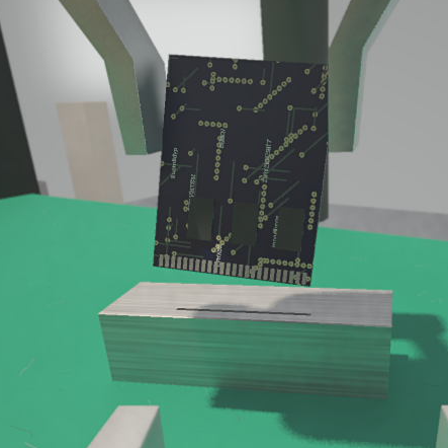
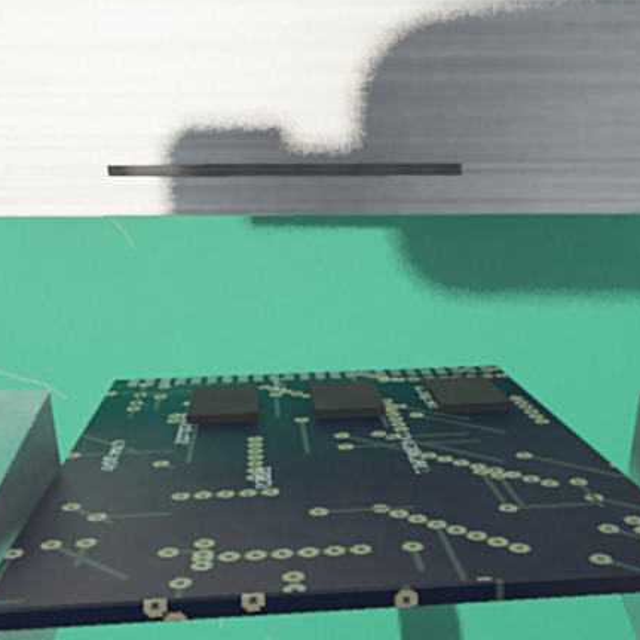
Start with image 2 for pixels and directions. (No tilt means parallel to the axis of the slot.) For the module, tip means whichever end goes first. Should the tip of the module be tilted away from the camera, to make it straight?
No

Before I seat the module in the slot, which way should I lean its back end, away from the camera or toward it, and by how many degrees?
Away from the camera, by 18 degrees.

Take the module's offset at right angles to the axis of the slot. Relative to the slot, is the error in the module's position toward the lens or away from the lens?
Away from the lens

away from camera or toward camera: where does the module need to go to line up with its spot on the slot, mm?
toward camera, 21.3 mm

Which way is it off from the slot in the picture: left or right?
Right

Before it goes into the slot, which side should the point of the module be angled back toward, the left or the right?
It should be angled back toward the right.

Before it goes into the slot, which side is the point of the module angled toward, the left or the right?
It's angled toward the left.

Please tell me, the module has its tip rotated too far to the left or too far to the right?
Too far to the left.
